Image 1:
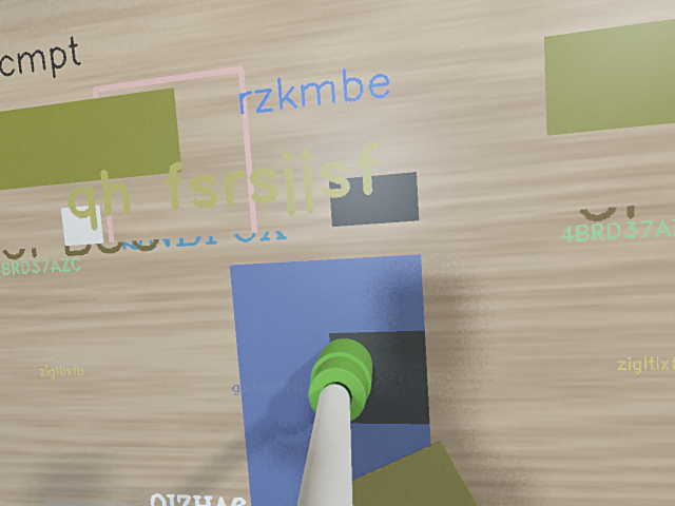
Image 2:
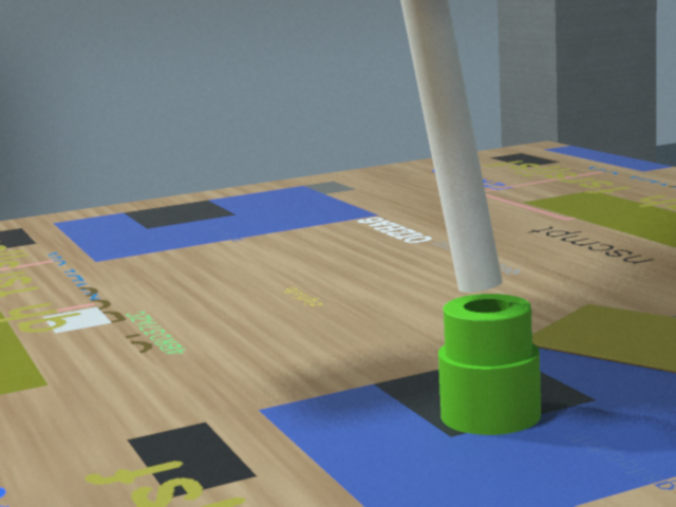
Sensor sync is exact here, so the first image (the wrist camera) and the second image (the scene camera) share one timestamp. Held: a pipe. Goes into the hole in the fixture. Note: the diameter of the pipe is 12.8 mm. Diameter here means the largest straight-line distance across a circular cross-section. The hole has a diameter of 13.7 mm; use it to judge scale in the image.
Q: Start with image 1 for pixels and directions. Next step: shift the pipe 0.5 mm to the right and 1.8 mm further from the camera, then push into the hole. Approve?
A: No. Swing the pipe's rear end 4 degrees to the left and 8 degrees further from the camera, pivoting on its tip. Then make that move, and guide it straight in.
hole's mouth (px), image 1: (336, 396)
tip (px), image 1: (334, 399)
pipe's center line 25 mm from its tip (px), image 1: (331, 428)
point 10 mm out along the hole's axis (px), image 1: (333, 408)
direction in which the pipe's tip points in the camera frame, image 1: [0.03, 0.04, 1.00]
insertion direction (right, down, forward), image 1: [0.13, -0.07, 0.99]
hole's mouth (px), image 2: (487, 305)
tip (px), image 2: (480, 285)
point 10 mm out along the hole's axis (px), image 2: (485, 272)
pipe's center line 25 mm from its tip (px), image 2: (464, 201)
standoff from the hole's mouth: 6.4 mm
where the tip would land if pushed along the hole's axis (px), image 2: (481, 306)
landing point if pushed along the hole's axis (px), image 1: (336, 392)
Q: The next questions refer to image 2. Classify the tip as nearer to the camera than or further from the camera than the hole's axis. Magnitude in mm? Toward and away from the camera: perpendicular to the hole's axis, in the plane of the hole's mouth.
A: 0.9 mm nearer
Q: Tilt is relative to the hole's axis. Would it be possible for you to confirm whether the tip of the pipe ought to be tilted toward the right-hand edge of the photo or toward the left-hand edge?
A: It ought to be tilted toward the left-hand edge.
